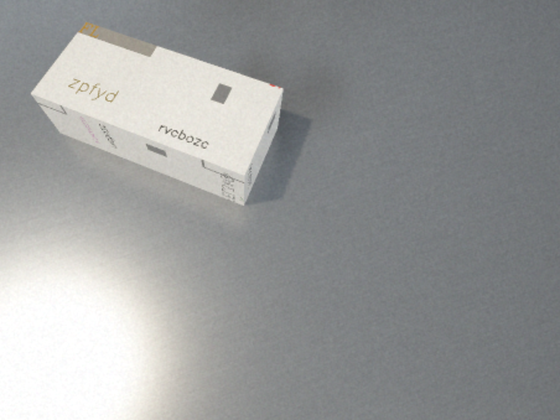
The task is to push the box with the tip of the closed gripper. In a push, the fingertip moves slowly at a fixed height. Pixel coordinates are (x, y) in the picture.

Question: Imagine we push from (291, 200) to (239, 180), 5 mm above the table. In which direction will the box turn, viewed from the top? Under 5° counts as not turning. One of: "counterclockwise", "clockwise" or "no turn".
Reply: no turn
